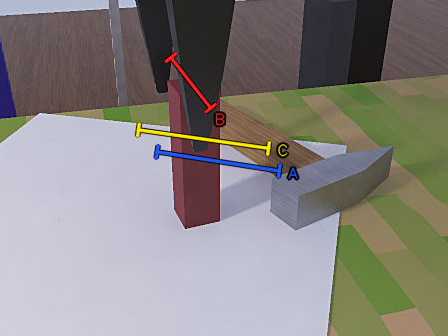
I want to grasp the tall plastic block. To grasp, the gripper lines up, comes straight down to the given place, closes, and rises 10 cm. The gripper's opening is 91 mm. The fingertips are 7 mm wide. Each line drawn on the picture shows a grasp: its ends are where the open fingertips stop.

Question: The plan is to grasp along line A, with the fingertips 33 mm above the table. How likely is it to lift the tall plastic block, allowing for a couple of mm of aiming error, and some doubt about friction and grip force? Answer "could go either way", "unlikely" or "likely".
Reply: unlikely
